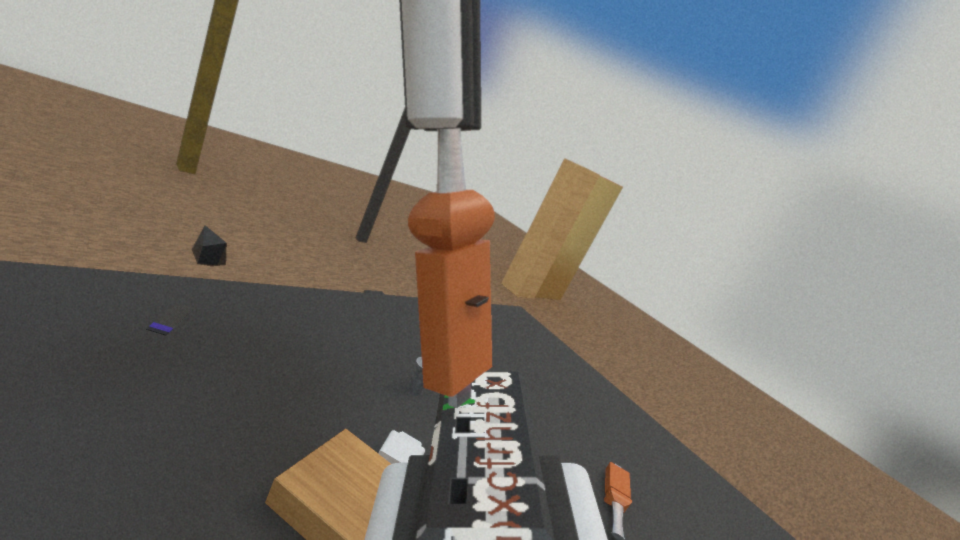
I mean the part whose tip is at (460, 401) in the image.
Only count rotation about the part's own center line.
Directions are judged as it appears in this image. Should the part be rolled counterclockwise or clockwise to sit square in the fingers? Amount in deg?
counterclockwise, 26°
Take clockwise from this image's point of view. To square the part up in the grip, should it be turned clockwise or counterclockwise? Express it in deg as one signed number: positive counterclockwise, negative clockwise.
26
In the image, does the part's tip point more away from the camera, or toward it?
away
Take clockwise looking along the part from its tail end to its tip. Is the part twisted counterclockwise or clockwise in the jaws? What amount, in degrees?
clockwise, 26°
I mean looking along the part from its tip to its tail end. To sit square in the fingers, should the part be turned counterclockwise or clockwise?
clockwise
